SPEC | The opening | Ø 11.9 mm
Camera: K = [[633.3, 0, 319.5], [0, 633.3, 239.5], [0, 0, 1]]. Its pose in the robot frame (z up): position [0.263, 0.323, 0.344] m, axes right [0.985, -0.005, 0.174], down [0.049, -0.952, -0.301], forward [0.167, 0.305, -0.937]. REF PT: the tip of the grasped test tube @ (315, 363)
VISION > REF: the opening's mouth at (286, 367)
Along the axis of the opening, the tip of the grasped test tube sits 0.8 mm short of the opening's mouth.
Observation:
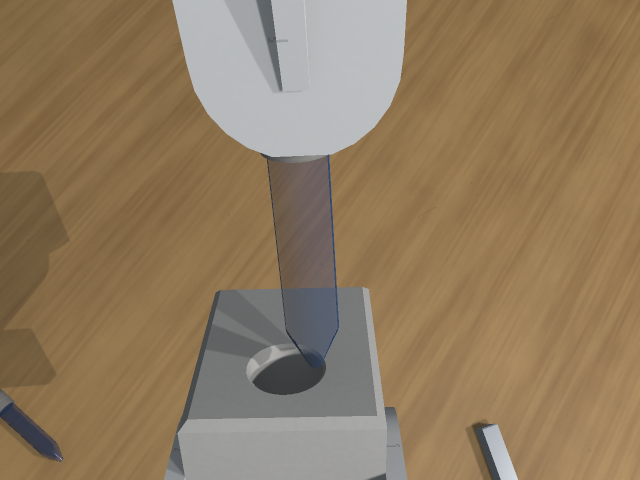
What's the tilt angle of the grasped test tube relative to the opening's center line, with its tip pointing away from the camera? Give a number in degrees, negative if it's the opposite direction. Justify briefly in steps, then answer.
If it were straight, the grasped test tube would be seen about 51° from end-on
It's seen about 49° from end-on
Its back end leans 51 - 49 = 2° closer to the camera, so its tip points farther from the camera
=> 2
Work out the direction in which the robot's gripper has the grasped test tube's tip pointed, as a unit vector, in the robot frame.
[0.19, -0.67, -0.72]
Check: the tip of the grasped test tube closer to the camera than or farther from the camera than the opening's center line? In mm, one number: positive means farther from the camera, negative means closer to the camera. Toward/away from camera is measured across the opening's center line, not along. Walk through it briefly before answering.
Tip at (315, 363), opening at (286, 367)
Gap along the axis ≈ 0.8 mm
Pushed straight in, it lands at (315, 367)
Its miss has a component of 1.4 px closer to the camera
Scale that way ≈ 3.98 px/mm
Offset = 1.4 / 3.98 = 0.4 mm
=> -0.4
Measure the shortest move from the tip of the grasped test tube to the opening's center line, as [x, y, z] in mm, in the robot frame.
[-4.6, 0.0, -1.0]
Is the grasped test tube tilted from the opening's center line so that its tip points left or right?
Right
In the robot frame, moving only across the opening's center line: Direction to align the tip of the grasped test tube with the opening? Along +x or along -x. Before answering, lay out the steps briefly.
Move right ≈ -4.7 mm, along [0.99, 0.05, 0.15]
Move farther from the camera ≈ 0.3 mm, along [0.07, 0.71, -0.70]
x: -4.7 × 0.99 + 0.3 × 0.07 = -4.6 mm
=> -x
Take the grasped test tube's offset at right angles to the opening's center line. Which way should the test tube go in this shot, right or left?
It should go left.
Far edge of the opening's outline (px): (285, 345)
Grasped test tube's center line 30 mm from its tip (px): (301, 194)
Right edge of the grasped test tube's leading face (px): (321, 362)
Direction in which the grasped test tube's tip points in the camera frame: [0.06, 0.86, 0.50]
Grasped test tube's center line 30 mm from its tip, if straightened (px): (309, 190)
